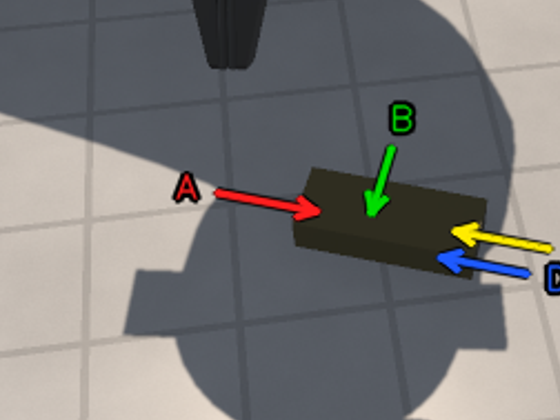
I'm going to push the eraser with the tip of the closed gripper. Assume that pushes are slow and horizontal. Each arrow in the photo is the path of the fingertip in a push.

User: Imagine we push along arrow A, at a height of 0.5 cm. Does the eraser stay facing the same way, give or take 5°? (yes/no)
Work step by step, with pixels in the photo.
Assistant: The push goes from [218, 193] to [316, 211].
In the photo, it goes mostly right.
The center of mass is at [390, 222].
The push's line passes through the center of mass.
Pushing right, through the center of mass, slides it with almost no turn.
Answer: yes
